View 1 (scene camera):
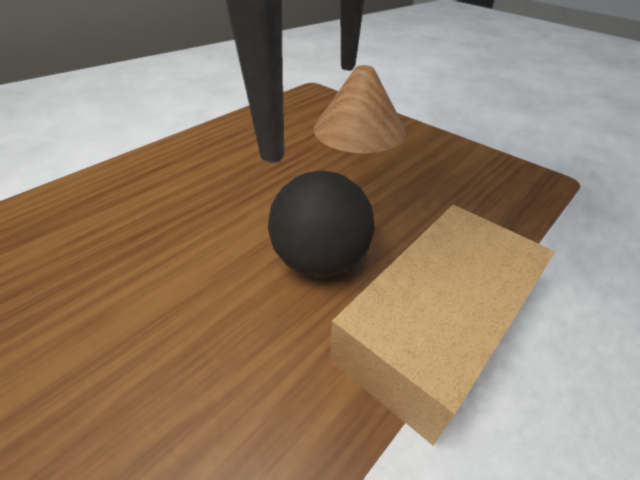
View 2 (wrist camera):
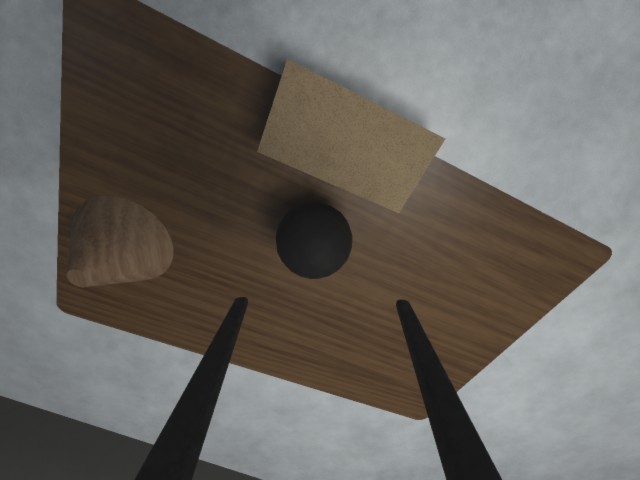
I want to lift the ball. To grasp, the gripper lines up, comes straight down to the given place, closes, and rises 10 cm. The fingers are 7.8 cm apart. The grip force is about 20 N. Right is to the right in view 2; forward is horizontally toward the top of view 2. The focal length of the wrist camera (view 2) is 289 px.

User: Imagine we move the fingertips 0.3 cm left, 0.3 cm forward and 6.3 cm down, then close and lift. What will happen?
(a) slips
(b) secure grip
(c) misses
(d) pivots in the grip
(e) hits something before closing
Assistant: b

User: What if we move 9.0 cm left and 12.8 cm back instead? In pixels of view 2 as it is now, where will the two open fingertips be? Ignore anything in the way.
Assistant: (148, 431) and (252, 433)

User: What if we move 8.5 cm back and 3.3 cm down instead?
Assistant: (271, 356) and (372, 358)

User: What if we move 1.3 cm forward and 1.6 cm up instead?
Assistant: (236, 301) and (407, 304)

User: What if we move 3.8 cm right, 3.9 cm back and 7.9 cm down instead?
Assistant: (321, 273) and (415, 275)

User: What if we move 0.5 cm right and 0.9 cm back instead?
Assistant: (258, 313) and (402, 316)

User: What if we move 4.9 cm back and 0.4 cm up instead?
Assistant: (256, 369) and (387, 371)

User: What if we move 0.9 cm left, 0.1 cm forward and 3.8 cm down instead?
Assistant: (247, 259) and (369, 261)

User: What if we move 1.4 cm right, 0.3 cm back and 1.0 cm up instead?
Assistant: (272, 320) and (428, 322)
